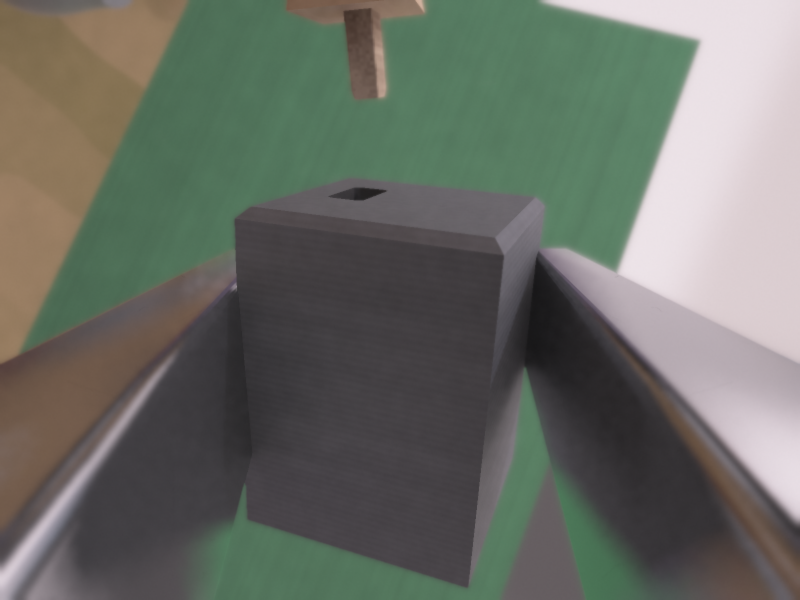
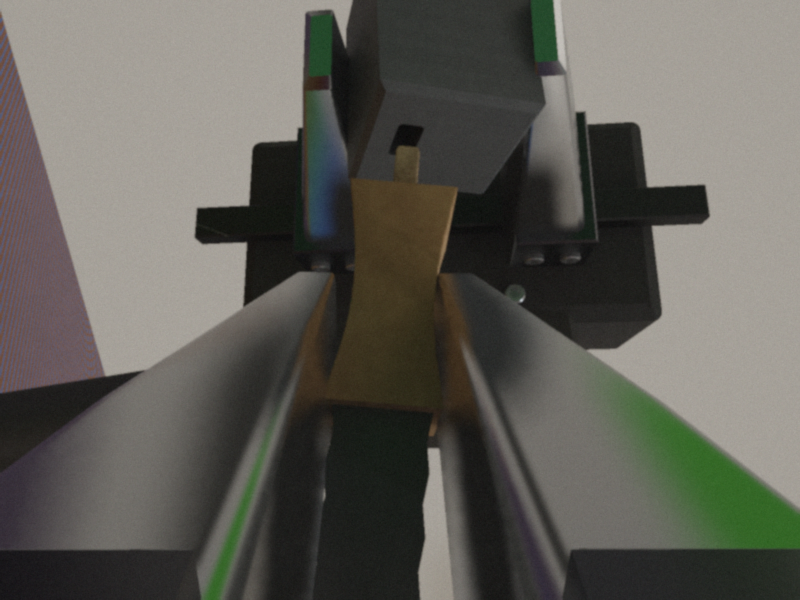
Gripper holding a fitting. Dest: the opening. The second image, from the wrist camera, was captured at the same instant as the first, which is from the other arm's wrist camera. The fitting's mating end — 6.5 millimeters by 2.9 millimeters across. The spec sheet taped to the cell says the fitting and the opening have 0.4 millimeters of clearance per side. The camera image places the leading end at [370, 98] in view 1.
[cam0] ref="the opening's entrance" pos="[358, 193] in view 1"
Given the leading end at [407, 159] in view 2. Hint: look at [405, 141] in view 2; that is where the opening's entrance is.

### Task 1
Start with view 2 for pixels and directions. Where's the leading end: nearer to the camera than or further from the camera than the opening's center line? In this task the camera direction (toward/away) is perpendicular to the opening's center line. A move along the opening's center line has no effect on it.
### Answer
Nearer
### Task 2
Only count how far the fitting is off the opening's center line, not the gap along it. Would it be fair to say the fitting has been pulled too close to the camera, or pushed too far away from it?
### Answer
pulled
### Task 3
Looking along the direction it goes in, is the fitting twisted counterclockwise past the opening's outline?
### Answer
Yes.
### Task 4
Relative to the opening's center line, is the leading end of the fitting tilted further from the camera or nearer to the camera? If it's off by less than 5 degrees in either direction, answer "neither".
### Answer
neither
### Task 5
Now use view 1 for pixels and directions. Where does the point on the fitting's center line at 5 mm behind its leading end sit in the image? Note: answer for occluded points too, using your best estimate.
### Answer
[365, 49]
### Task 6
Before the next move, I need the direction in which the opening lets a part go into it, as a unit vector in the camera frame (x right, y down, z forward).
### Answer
[-0.05, 0.94, 0.33]
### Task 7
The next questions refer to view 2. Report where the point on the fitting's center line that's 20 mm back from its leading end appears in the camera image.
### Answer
[394, 303]
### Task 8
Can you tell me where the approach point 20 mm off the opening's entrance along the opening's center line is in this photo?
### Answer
[412, 264]
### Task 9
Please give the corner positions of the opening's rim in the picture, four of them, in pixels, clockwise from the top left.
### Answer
[399, 123], [425, 126], [411, 157], [387, 154]
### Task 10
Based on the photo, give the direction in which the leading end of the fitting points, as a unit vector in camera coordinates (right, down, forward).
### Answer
[0.08, -0.92, 0.37]
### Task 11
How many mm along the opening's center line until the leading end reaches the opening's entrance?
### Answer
9 mm
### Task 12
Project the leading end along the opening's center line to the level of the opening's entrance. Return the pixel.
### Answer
[404, 103]
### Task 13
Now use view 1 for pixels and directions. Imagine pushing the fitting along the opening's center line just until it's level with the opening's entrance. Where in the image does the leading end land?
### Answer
[367, 181]
